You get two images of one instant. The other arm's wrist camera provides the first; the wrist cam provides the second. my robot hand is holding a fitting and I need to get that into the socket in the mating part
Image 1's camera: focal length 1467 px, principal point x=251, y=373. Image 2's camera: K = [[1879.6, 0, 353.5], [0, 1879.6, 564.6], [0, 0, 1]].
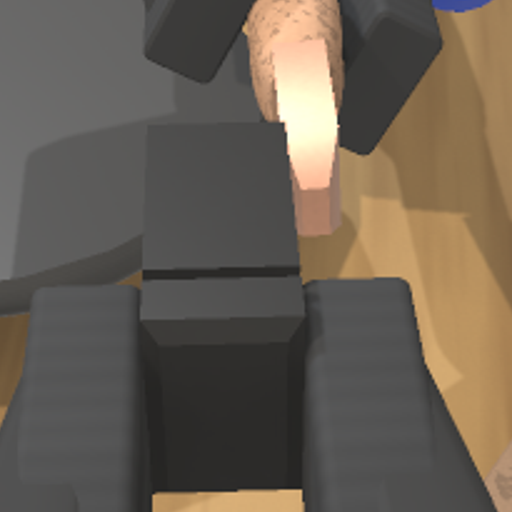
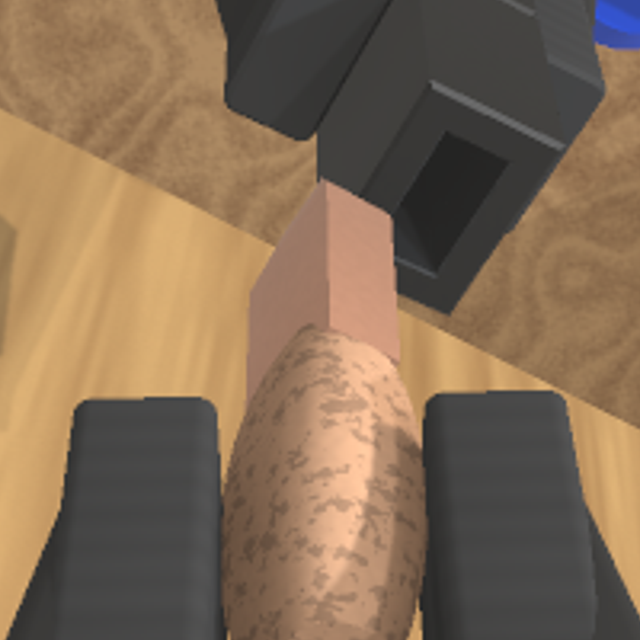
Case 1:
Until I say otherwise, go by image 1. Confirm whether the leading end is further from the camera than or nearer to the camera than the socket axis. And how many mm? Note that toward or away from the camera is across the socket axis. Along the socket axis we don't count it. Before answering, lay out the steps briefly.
Image 1: leading end at x=316, y=212, socket at x=218, y=205
Image 2: leading end at x=318, y=211, socket at x=440, y=206
Let g be the gap along the axis, d the offset away from image 1's camera, and s the offset to the right in image 1
s ≈ 8.6 mm
In image 1 it looks -0.8 mm out along the axis: 0.56 g - 0.83 d + 0.05 s = -0.8
In image 2 it looks -0.7 mm out along the axis: 0.52 g + 0.66 d - 0.54 s = -0.7
Solving: g = 3.1 mm, d = 3.6 mm
Answer: further, 3.6 mm
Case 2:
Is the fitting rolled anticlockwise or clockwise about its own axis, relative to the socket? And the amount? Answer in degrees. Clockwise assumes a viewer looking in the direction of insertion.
clockwise, 3°
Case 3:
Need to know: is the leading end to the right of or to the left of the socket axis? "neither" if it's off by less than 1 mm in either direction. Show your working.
Leading end at x=316, y=212, socket at x=218, y=205
Gap along the axis ≈ 3.0 mm
Pushed straight in, it lands at x=318, y=231
Its miss has a component of 97.4 px to the right
Scale that way ≈ 11.29 px/mm
Offset = 97.4 / 11.29 = 8.6 mm
Answer: right
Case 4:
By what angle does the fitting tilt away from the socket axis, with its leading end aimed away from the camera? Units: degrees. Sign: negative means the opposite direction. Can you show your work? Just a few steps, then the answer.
Leading end at x=316, y=212
30 mm back along its center line: x=296, y=56
If it were straight, that would be at x=296, y=53
The difference has a component of 2.8 px further from the camera
At about 8.45 px/mm, that's 2.8 / 8.45 = 0.3 mm
Its rear end leans asin(0.3 / 30) = 1° that way, so its leading end points nearer to the camera
Answer: -1
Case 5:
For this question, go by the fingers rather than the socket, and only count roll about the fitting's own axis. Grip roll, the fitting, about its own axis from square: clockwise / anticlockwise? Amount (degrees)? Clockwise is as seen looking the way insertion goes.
clockwise, 32°
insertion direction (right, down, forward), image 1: [0.04, 0.65, -0.76]
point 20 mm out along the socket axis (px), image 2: x=458, y=362
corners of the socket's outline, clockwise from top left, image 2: x=445, y=133, x=509, y=163, x=435, y=275, x=373, y=247
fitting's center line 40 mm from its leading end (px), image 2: x=323, y=583
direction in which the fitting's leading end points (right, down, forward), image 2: [-0.02, -0.68, 0.74]
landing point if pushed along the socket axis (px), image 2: x=317, y=190
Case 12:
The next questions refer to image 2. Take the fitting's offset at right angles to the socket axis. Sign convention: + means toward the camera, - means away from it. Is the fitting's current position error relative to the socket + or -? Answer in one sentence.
The error is +.
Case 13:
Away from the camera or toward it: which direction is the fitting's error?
Toward the camera.
